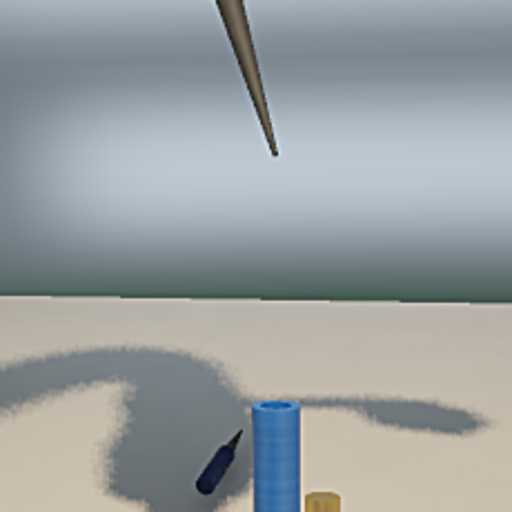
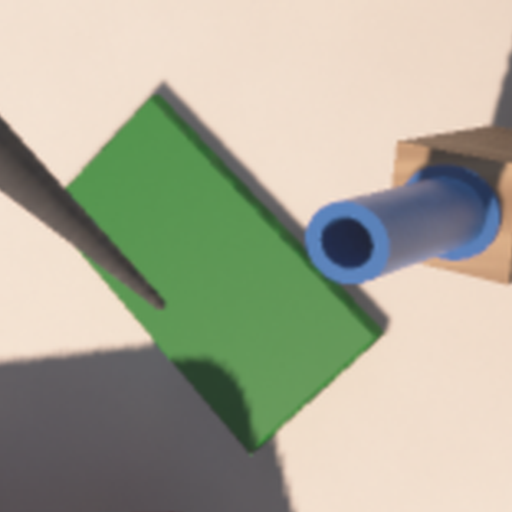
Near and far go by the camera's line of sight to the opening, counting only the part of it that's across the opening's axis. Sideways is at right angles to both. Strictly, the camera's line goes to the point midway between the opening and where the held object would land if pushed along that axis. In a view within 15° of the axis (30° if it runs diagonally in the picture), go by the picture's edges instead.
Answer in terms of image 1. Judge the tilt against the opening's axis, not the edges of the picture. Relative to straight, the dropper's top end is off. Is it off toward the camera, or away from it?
away
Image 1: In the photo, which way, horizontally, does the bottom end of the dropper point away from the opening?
Right
